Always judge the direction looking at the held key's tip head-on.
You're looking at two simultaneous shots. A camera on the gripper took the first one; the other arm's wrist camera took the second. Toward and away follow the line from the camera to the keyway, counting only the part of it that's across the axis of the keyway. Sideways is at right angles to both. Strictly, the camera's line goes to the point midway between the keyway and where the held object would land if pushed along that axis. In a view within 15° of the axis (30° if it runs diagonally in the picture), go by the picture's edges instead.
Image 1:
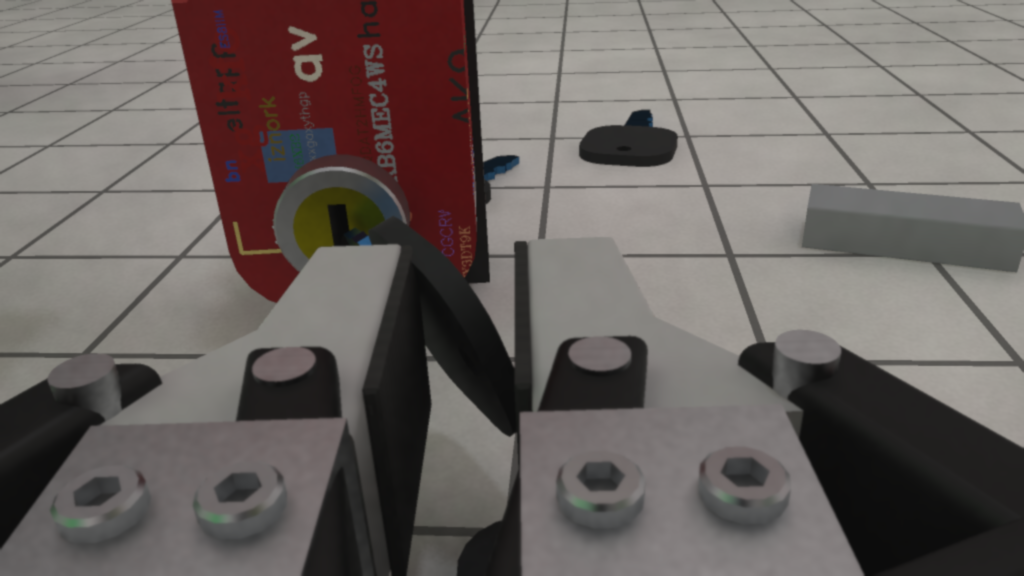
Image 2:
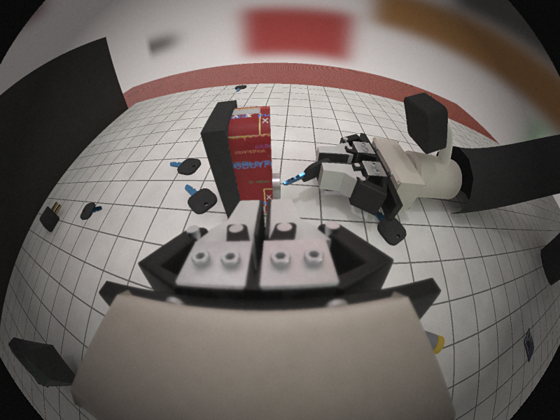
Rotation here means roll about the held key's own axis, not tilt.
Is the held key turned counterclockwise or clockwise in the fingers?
Clockwise
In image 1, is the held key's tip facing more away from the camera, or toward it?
Away
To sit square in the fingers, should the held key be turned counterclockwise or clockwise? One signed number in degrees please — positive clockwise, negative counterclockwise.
-18.8
